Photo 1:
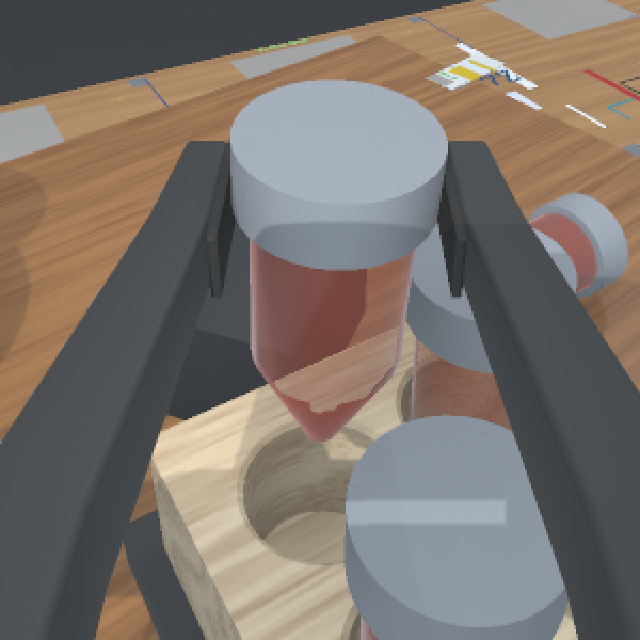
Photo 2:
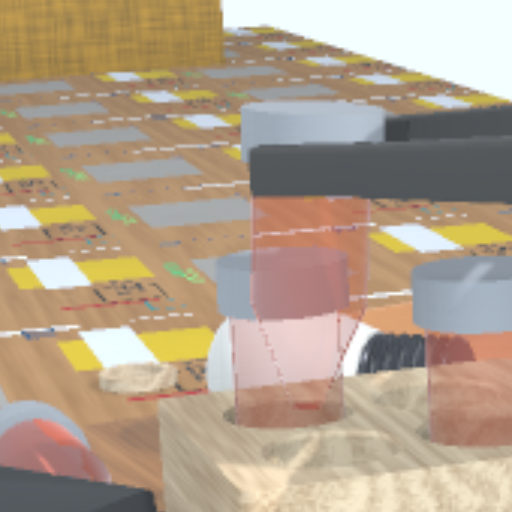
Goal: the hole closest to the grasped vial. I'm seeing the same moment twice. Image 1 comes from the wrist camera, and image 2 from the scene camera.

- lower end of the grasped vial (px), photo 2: (307, 406)
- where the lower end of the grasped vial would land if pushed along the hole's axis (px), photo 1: (320, 460)
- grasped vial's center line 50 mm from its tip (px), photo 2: (311, 177)
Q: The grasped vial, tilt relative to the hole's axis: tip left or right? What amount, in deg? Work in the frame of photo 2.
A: left, 4°
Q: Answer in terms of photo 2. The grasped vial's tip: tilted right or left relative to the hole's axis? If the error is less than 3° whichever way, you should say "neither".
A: left
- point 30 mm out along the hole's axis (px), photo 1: (322, 366)
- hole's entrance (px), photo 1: (322, 483)
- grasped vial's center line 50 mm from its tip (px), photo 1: (334, 217)
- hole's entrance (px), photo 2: (332, 448)
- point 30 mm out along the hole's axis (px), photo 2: (324, 313)
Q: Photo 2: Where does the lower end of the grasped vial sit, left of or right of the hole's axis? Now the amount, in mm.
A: left, 4.9 mm
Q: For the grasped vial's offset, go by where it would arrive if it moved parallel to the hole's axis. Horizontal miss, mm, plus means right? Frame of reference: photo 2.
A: -4.9 mm
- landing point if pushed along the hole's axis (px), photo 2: (309, 448)
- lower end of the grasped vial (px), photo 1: (320, 426)
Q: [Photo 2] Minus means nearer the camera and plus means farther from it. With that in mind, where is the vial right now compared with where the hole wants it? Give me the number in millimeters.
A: +1.1 mm
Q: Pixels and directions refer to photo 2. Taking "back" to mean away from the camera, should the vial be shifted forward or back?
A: forward
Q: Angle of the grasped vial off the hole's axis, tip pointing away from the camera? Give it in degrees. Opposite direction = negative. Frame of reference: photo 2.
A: -1
